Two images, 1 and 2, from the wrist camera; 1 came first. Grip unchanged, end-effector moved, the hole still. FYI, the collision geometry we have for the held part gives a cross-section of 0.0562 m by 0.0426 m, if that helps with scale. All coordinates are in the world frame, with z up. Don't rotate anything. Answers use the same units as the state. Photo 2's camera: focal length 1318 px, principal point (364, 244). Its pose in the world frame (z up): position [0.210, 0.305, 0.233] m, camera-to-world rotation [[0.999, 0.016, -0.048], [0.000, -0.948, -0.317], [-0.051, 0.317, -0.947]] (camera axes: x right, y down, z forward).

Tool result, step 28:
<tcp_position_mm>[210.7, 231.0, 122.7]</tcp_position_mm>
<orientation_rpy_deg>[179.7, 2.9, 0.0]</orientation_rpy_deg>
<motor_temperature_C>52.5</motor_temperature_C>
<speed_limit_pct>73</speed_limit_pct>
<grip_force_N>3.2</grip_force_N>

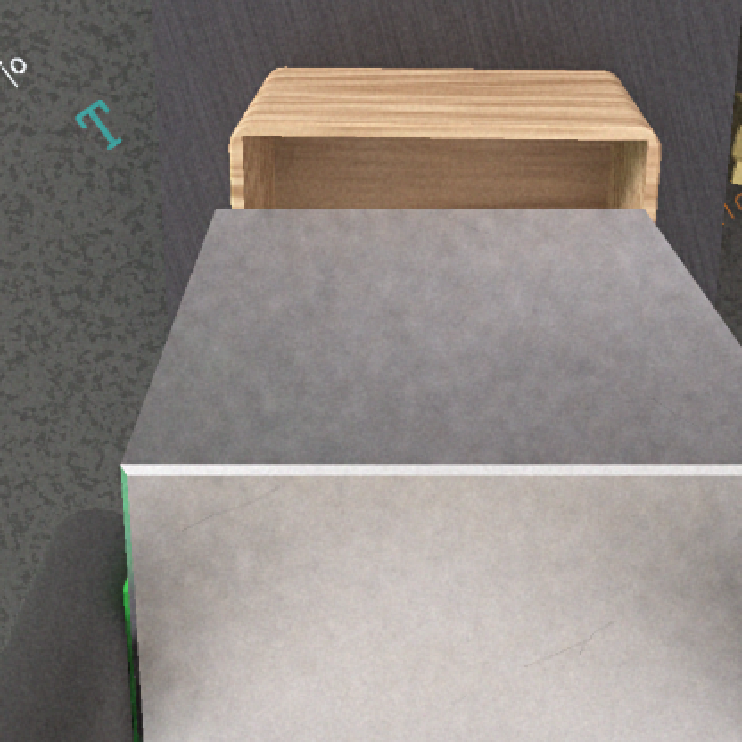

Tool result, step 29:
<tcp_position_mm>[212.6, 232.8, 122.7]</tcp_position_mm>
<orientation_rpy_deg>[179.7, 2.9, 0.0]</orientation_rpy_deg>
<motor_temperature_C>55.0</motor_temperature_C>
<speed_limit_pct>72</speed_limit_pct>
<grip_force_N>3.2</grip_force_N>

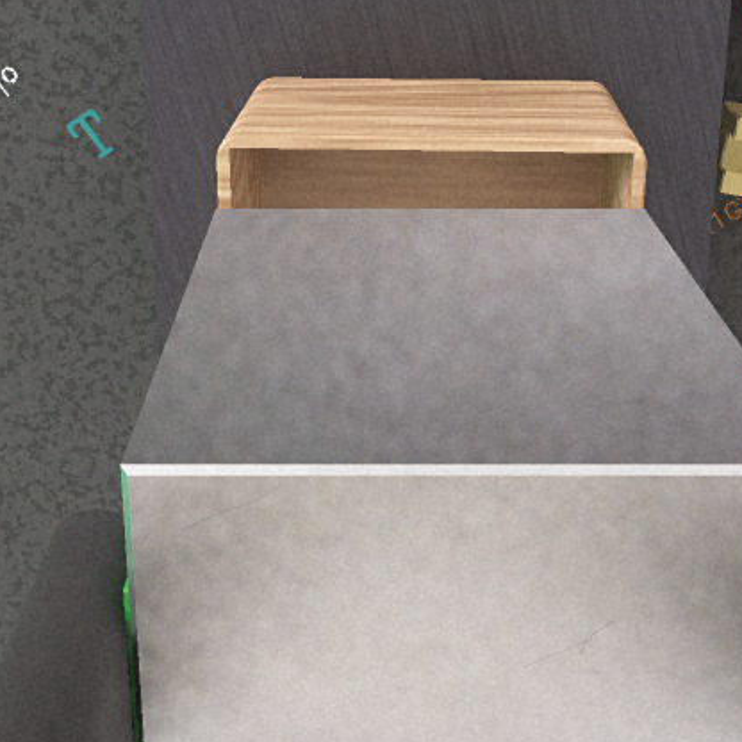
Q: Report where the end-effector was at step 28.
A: [210.7, 231.0, 122.7]
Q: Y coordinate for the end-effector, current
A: 232.8 mm
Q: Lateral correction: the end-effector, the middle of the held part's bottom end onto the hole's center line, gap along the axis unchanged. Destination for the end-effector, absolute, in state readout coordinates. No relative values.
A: [212.5, 235.6, 122.7]
